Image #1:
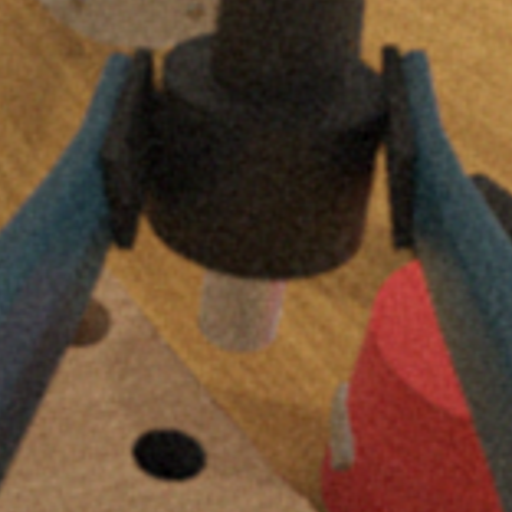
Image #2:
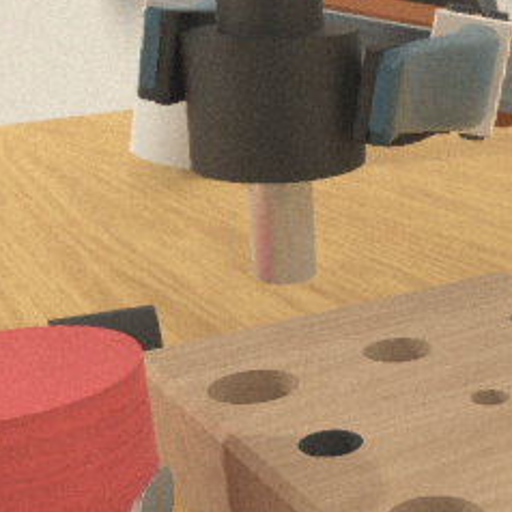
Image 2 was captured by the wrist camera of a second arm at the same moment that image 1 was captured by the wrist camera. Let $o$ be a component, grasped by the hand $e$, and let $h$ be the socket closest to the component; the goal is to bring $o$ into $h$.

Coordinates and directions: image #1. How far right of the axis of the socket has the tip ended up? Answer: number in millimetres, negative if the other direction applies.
5.6
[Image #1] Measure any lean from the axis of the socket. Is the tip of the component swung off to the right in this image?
Yes.
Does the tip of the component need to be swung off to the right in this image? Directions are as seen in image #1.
No.
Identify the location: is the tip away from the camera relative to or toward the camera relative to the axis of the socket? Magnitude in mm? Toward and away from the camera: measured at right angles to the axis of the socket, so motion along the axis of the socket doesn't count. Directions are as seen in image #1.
0.8 mm toward
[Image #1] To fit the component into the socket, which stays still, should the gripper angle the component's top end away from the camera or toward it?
Angle the top end 2.7 degrees toward the camera.
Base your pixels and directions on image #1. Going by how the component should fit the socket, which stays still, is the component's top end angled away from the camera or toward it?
The top end is angled 2.7 degrees away from the camera.
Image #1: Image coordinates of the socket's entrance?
[169, 454]
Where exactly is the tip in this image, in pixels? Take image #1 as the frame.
[237, 328]
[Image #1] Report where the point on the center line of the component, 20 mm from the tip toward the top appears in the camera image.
[256, 207]
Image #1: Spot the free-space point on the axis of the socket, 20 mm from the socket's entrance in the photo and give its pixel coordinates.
[186, 367]
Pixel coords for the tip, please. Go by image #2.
[285, 274]
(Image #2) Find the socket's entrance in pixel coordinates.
[330, 443]
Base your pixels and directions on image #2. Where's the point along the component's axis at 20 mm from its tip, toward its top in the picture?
[278, 153]
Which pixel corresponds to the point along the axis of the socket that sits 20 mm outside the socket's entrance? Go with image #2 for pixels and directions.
[321, 334]
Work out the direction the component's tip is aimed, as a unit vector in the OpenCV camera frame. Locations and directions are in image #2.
[0.03, 0.91, 0.42]
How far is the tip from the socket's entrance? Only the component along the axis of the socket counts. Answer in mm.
30.1 mm
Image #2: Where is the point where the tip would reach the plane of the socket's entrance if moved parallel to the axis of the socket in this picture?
[300, 440]
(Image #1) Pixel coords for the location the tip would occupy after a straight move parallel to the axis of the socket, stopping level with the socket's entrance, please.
[205, 466]
